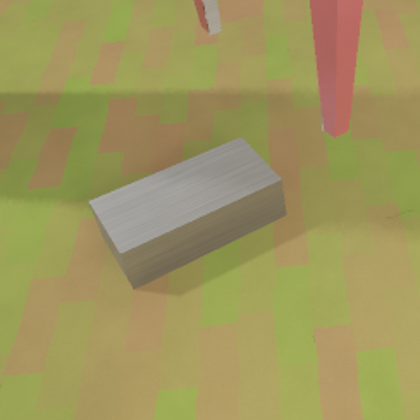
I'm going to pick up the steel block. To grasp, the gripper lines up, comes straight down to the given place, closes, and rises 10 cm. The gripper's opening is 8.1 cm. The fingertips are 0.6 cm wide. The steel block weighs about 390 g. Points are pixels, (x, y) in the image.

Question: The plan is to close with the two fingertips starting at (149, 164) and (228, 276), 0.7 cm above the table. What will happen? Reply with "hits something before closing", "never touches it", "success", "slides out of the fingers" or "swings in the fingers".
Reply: success
